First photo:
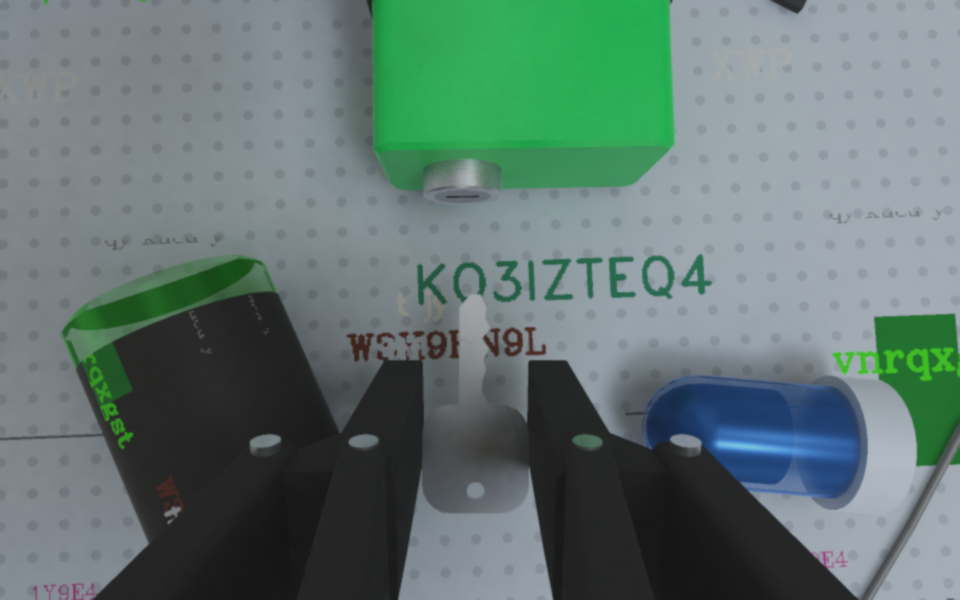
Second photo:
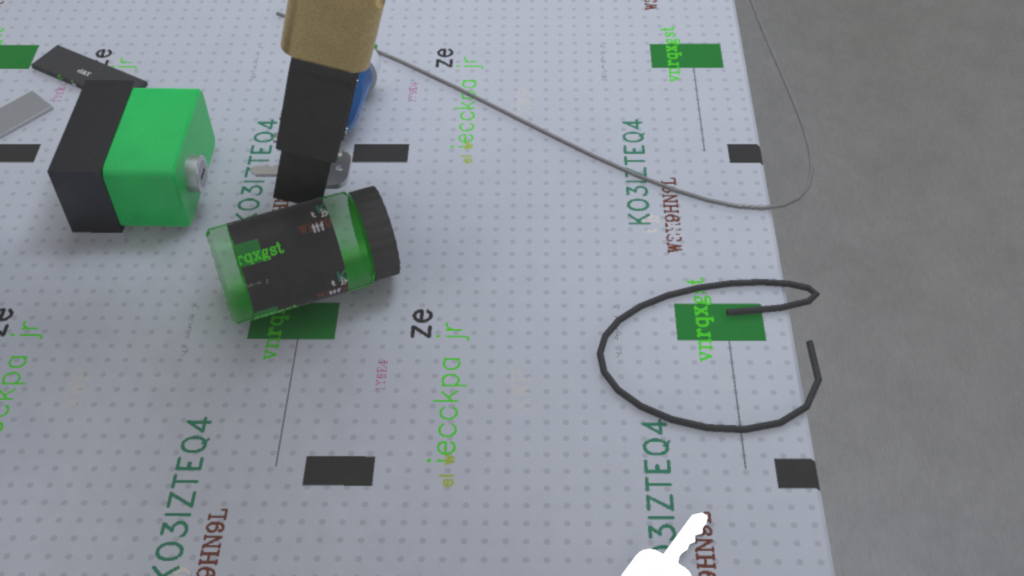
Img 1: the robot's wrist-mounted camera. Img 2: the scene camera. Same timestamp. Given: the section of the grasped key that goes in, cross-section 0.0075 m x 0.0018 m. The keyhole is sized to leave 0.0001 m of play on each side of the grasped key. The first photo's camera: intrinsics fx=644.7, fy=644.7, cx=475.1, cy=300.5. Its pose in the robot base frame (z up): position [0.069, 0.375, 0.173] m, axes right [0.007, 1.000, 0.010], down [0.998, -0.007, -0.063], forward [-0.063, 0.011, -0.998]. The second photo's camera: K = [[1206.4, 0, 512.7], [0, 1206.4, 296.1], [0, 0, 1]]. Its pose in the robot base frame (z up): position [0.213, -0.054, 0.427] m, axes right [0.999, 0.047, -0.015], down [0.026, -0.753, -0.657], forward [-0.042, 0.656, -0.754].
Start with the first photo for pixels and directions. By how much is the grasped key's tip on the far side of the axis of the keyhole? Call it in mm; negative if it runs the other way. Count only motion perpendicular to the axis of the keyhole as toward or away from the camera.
-0.3
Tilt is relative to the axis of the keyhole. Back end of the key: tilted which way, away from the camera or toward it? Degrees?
Toward the camera, 3°
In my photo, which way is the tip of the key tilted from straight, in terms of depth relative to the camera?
Away from the camera
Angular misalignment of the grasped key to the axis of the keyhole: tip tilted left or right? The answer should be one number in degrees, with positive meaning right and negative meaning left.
1
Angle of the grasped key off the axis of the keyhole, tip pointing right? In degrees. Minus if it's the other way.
1
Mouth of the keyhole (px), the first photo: [462, 196]
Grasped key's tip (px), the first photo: [475, 295]
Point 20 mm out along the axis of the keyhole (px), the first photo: [464, 280]
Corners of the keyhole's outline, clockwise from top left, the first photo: [446, 195], [479, 195], [479, 197], [446, 197]
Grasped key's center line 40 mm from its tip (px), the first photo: [475, 469]
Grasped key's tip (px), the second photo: [250, 170]
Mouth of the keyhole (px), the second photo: [202, 173]
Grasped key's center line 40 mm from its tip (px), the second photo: [331, 169]
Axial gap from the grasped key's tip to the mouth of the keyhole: 23.4 mm
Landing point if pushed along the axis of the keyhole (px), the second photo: [203, 169]
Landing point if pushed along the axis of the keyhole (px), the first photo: [473, 196]
